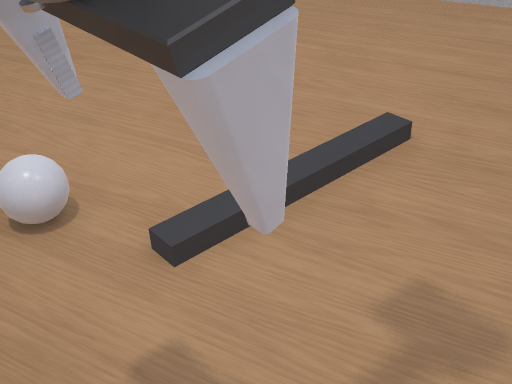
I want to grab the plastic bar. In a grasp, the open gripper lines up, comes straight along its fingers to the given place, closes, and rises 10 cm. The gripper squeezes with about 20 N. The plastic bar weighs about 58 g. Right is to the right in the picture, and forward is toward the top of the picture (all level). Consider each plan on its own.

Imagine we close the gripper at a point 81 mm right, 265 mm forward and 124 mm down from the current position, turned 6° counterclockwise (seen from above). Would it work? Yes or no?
No

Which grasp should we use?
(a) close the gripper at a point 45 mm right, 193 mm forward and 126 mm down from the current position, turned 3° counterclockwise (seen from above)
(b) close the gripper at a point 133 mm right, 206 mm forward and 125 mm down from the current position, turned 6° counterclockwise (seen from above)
(a)

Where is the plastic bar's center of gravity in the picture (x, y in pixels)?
(297, 177)

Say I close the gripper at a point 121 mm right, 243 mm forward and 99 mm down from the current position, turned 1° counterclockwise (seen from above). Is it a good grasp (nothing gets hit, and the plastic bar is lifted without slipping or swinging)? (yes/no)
no

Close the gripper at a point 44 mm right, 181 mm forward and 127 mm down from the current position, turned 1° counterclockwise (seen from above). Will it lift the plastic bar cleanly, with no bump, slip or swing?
Yes.

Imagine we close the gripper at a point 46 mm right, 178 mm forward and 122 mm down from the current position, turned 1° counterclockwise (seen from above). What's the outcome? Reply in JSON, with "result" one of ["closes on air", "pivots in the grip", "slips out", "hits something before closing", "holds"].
{"result": "holds"}

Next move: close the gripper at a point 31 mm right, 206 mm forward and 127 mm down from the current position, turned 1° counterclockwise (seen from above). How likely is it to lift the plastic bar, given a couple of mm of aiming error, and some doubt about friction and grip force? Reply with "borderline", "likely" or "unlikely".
likely

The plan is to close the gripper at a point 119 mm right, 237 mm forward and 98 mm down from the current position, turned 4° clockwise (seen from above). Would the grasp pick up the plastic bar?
No.

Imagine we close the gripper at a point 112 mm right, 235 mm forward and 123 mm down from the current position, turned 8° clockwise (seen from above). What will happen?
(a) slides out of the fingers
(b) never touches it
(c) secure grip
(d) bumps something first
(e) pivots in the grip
c
